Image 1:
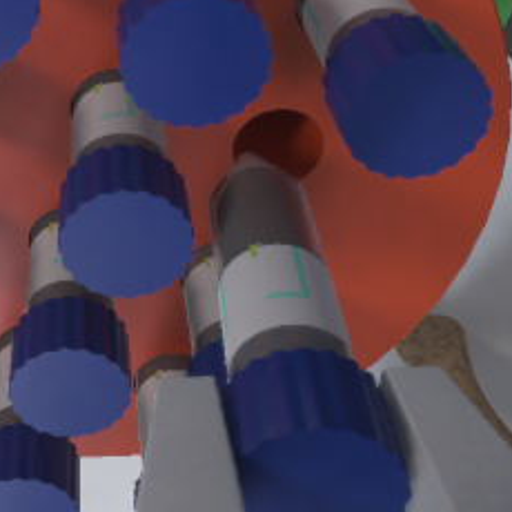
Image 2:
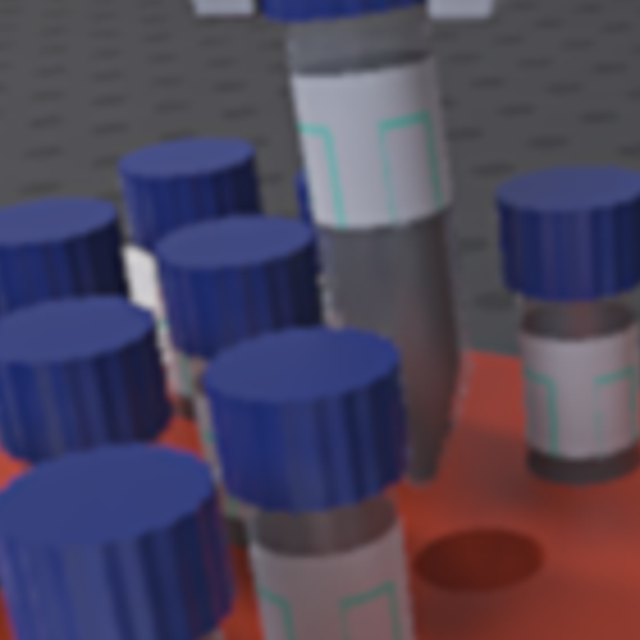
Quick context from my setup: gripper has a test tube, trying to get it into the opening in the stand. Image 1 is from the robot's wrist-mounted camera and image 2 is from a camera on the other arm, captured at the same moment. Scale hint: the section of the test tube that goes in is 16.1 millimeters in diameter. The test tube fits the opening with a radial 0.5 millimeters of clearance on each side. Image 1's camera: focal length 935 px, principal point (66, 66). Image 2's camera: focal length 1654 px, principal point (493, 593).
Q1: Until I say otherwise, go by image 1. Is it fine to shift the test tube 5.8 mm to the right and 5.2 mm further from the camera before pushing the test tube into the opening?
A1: Not yet. Swing the test tube's tail end 2° to the right and 4° further from the camera, pivoting on its leading end. Then make that move, and push it straight in.
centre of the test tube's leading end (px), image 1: (248, 162)
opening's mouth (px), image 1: (278, 148)
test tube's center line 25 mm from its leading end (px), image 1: (265, 247)
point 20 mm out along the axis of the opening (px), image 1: (300, 213)
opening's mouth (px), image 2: (478, 559)
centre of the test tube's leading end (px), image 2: (423, 482)
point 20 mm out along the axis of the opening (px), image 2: (466, 415)
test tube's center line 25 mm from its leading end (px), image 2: (396, 292)
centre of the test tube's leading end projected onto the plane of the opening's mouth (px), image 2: (430, 545)
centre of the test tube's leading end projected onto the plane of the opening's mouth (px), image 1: (240, 134)
